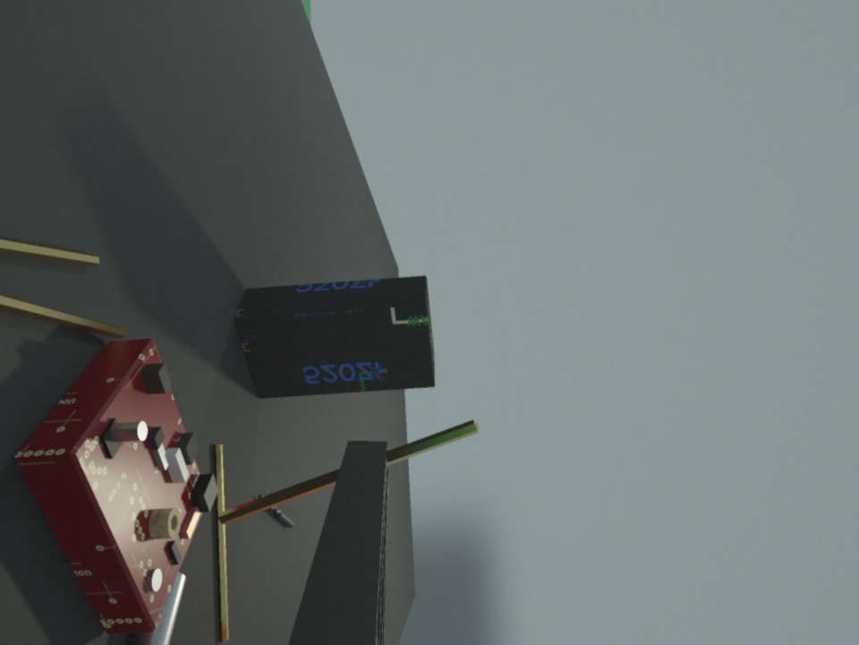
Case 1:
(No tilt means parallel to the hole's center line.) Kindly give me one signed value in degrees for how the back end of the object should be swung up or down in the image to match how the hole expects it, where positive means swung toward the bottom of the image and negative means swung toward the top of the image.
+14°
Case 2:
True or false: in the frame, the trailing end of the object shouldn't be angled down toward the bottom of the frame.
False
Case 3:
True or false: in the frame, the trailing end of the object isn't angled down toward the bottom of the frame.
True
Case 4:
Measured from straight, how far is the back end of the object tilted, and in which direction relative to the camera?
14°, toward the camera
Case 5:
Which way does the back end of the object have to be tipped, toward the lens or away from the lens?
Away from the lens
